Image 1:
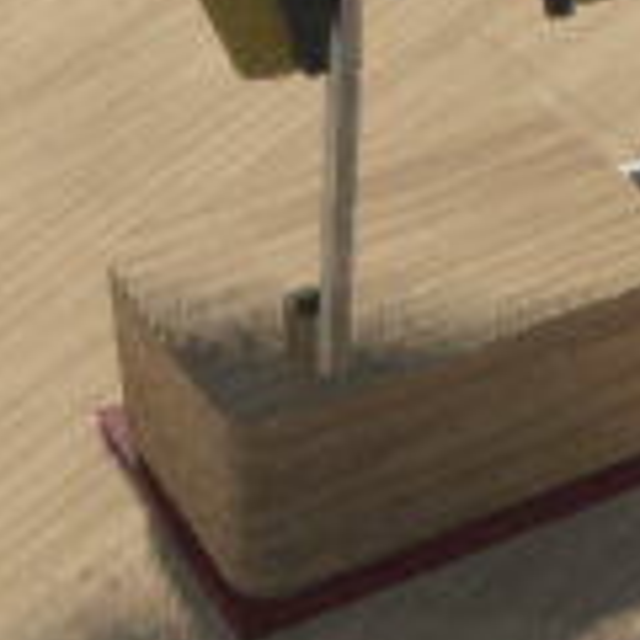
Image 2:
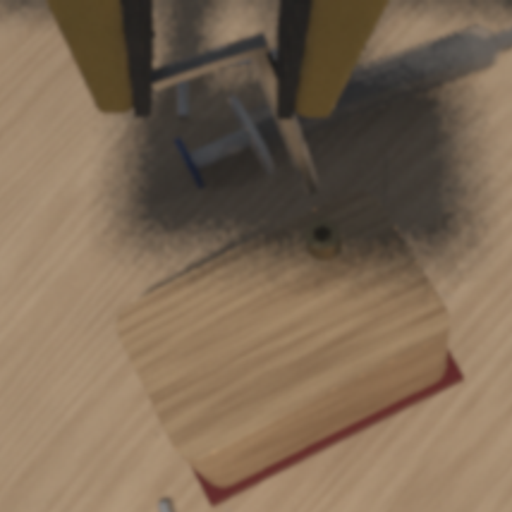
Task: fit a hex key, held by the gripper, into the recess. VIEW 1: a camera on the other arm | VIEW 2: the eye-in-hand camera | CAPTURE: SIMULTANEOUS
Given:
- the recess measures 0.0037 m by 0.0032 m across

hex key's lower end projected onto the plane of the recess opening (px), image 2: (312, 189)
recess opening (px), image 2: (322, 234)
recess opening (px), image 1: (315, 305)
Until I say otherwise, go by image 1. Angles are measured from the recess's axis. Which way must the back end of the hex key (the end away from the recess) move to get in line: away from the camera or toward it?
Toward it
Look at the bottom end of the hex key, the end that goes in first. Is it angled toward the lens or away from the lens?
toward
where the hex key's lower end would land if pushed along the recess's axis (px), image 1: (333, 370)
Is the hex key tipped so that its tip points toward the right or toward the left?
Its tip points toward the left.
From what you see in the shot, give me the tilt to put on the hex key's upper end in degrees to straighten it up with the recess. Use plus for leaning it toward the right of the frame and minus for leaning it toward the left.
-3°
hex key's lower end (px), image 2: (312, 188)
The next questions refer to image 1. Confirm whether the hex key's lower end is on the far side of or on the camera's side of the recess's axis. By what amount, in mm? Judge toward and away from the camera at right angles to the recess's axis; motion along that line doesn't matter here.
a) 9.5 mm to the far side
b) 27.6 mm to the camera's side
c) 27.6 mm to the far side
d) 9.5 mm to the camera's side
d
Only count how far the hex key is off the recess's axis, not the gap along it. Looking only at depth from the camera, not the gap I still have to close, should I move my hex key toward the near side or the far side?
Toward the far side.
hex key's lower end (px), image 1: (333, 368)
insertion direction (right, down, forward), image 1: [0.08, 0.76, 0.64]
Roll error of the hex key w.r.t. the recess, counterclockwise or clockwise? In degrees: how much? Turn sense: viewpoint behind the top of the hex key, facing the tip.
Can't tell exactly from this view: somewhere between 36 degrees clockwise and 1 degree counterclockwise. I'd look again from closer, or from another side.
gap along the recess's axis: 0.2 mm
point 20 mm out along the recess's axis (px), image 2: (308, 176)
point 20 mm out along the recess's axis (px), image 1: (307, 135)
